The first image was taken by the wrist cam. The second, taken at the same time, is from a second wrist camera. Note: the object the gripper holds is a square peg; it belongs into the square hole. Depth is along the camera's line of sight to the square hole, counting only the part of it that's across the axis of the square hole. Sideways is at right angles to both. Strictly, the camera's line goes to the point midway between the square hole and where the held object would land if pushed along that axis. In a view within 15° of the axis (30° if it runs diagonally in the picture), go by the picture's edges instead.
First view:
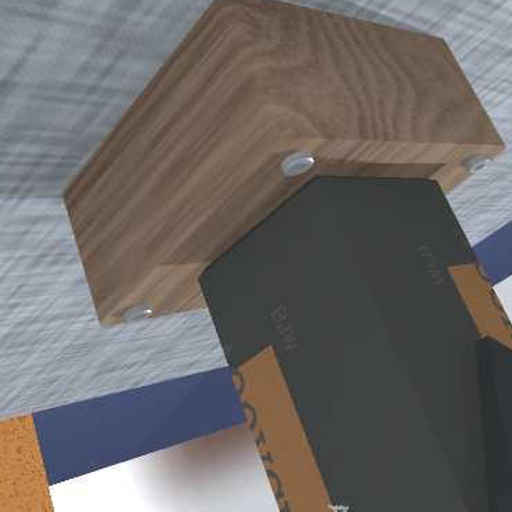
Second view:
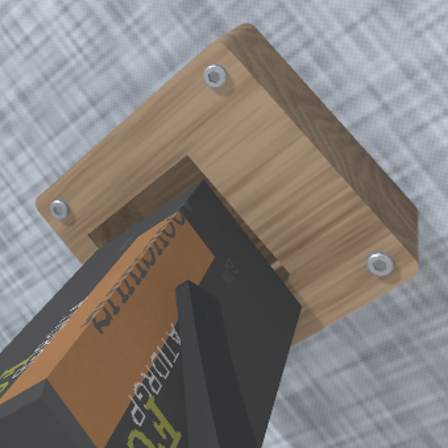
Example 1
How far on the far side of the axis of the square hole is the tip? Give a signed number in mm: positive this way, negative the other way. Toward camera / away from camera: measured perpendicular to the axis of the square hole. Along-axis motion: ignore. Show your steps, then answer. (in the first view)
The first view: tip at [319, 221], square hole at [333, 212]
The second view: tip at [194, 274], square hole at [183, 254]
Let g be the gap along the axis, d the offset away from the first view's camera, and s the offset to the right in the first view
s ≈ -2.9 mm
In the first view it looks 0.4 mm out along the axis: 0.95 g + 0.32 d = 0.4
In the second view it looks 1.9 mm out along the axis: 0.53 g - 0.73 d + 0.44 s = 1.9
Solving: g = 1.5 mm, d = -3.3 mm
=> -3.3
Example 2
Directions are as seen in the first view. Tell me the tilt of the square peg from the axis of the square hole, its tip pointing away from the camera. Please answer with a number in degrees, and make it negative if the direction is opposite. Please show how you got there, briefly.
If it were straight, the square peg would be seen about 71° from end-on
It's seen about 71° from end-on
Its back end leans 71 - 71 = 0°
=> 0
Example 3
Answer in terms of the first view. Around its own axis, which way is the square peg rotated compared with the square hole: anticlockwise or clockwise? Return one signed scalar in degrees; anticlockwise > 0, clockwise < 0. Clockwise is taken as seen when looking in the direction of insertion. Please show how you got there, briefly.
Across its tip, its midline runs from [268, 261] to [376, 176]
Matched to the square hole, that would run from [272, 261] to [372, 176]
So it's rolled about 3° clockwise
=> -3
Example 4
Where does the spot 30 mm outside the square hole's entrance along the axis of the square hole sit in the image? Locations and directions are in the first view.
[404, 370]
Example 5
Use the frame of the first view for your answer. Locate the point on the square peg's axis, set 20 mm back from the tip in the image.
[366, 327]
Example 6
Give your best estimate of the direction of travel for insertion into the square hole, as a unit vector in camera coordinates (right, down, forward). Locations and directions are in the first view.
[-0.42, -0.83, 0.38]
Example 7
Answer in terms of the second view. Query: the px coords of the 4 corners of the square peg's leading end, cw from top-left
[105, 249], [204, 184], [294, 301], [185, 357]
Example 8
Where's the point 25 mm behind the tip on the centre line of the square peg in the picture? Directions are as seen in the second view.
[155, 338]
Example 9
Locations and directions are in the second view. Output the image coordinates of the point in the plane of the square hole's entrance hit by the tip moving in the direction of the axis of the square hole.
[197, 270]
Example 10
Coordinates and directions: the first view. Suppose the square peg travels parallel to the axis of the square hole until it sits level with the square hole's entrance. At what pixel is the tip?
[316, 213]
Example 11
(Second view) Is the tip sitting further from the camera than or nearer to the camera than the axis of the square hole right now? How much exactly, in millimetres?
1.4 mm further
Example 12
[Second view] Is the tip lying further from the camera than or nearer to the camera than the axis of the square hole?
Further
